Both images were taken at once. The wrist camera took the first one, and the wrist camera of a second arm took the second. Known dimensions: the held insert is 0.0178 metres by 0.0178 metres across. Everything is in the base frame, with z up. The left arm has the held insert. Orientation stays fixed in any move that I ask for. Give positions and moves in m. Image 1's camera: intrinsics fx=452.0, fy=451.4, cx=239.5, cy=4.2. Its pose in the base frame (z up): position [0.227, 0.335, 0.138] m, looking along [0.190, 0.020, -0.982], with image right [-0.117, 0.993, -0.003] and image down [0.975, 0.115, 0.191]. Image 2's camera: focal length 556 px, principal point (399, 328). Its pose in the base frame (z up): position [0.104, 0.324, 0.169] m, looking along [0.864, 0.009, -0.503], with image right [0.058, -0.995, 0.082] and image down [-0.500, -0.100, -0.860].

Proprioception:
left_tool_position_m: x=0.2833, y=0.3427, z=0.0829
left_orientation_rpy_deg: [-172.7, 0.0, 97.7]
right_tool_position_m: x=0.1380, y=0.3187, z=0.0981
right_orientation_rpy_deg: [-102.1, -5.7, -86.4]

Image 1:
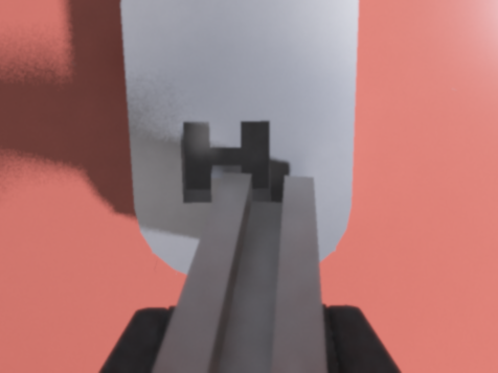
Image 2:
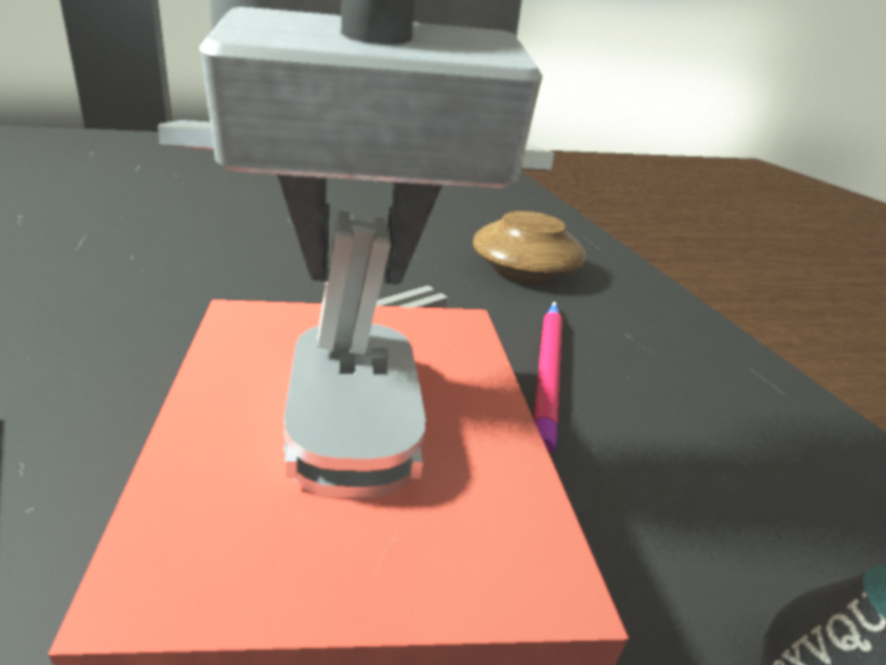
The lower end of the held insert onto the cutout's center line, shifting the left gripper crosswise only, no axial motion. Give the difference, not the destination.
x=-0.0087, y=-0.0098, z=0.0000
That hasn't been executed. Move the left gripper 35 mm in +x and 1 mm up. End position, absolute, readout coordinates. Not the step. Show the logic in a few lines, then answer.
Now at x=0.2833, y=0.3427, z=0.0829
Move by x=0.0350, y=0.0000, z=0.0010
x: 0.2833 + 0.0350 = 0.3183
y: 0.3427 + 0.0000 = 0.3427
z: 0.0829 + 0.0010 = 0.0839
=> x=0.3183, y=0.3427, z=0.0839
